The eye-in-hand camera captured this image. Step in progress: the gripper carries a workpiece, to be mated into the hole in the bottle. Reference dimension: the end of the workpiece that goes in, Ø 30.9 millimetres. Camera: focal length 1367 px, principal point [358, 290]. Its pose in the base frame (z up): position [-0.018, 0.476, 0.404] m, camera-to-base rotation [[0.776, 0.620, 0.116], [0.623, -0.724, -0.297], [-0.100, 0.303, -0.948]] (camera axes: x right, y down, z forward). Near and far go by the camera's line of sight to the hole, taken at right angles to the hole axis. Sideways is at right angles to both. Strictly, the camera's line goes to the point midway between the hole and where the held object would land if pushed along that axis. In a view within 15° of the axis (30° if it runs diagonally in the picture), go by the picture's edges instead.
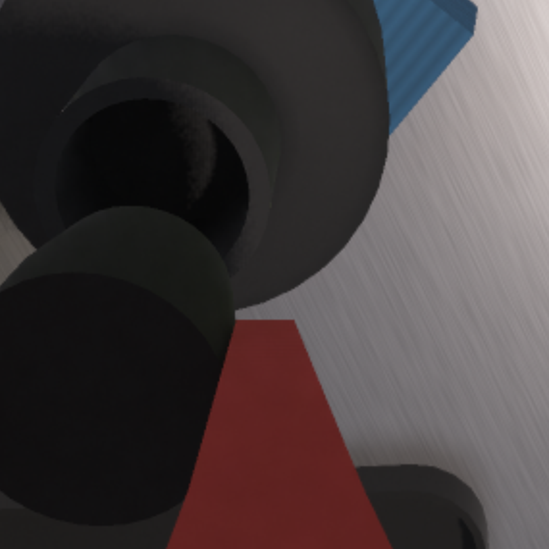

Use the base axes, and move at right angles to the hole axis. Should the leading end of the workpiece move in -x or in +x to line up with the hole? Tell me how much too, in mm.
-x, 3.5 mm

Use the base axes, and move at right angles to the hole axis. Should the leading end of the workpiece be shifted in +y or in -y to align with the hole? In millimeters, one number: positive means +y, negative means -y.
-2.0

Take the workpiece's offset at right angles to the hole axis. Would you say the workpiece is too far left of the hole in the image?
No

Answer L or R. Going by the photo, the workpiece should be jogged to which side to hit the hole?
L

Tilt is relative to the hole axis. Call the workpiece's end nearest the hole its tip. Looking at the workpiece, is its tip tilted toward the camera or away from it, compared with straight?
toward

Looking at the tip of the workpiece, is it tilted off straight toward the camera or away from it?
Toward

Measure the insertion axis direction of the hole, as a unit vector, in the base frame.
[-0.13, 0.00, -0.99]

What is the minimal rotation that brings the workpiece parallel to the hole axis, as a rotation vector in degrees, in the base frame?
[-2, 1, 0]

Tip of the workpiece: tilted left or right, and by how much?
Right by 2°

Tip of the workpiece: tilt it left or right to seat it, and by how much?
Left by 2°
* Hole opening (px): [152, 193]
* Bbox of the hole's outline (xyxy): [55, 98, 249, 283]
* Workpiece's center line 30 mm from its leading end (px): [90, 397]
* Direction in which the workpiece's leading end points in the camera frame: [0.04, -0.39, 0.92]
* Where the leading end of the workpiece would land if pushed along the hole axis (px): [176, 197]
